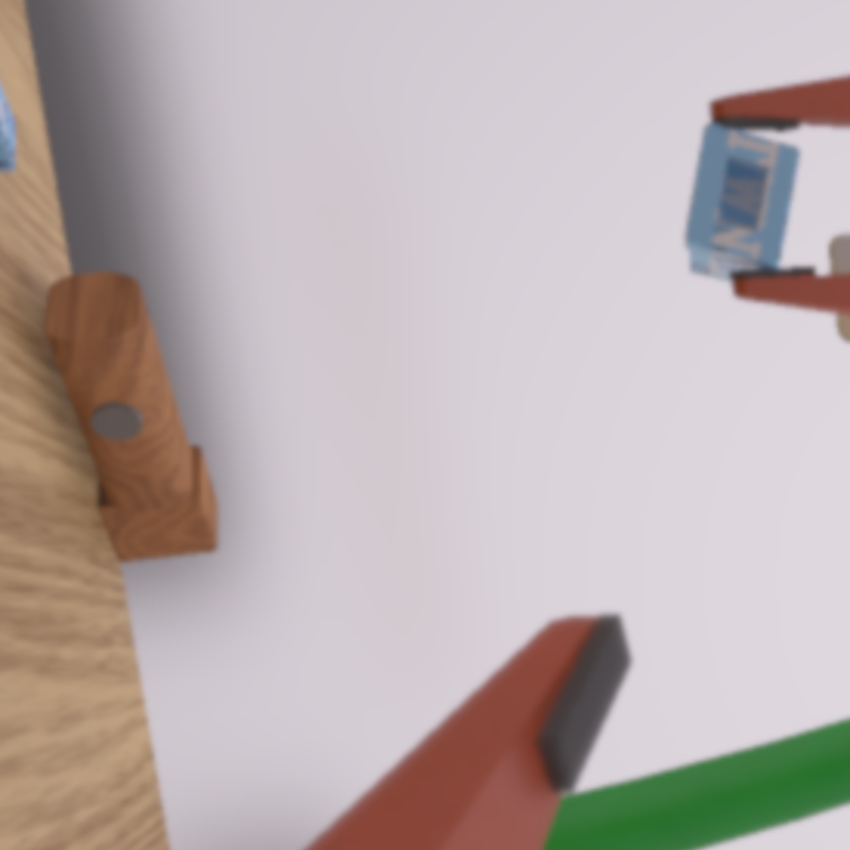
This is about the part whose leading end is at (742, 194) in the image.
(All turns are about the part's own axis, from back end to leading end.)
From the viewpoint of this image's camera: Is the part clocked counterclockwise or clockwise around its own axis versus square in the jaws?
clockwise
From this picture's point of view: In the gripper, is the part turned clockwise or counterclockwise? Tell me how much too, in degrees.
clockwise, 17 degrees
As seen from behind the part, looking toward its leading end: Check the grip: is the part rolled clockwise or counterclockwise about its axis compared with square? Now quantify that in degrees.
counterclockwise, 17 degrees
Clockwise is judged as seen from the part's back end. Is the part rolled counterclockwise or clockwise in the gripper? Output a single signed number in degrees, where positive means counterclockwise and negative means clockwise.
17
